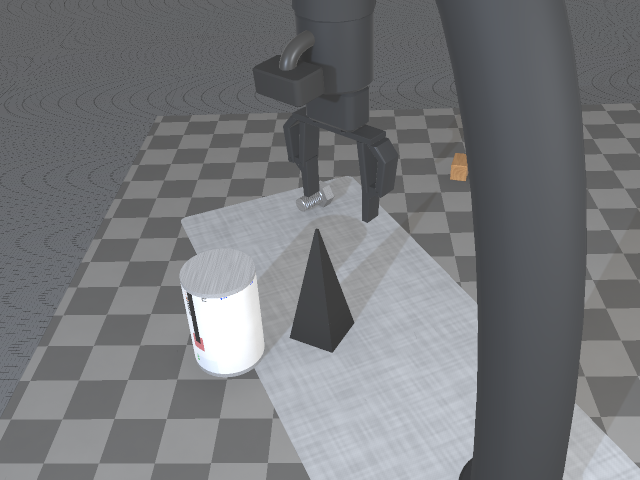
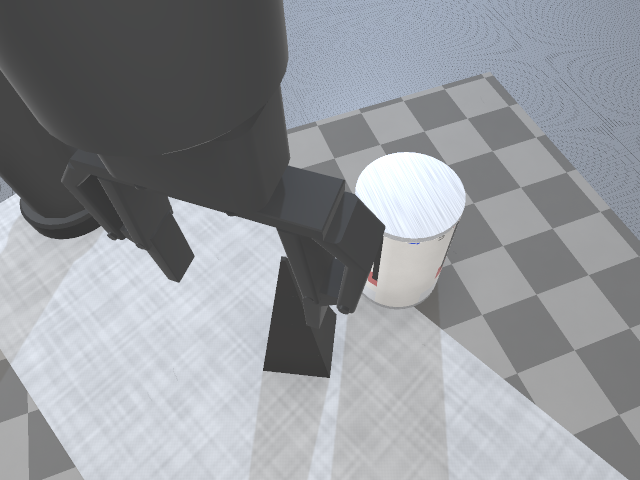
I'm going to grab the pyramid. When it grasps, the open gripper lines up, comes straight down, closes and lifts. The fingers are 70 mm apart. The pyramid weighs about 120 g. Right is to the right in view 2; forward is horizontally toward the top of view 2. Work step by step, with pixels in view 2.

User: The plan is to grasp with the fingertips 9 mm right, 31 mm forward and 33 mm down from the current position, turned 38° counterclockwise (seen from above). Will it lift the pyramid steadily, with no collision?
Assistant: Open fingertips: (218, 282) and (330, 250)
Their height above the table: 117 mm
Way in: clear.
The fingers overlap it by 17 mm from their tips.
Width at the pads: 12 mm
Once gripped, the pads press on it about 15° from head-on.
Weight: about 120 g
Center of mass: (297, 325), 1 mm horizontally from the middle of where it's gripped
The pads can hold that.
Answer: Yes
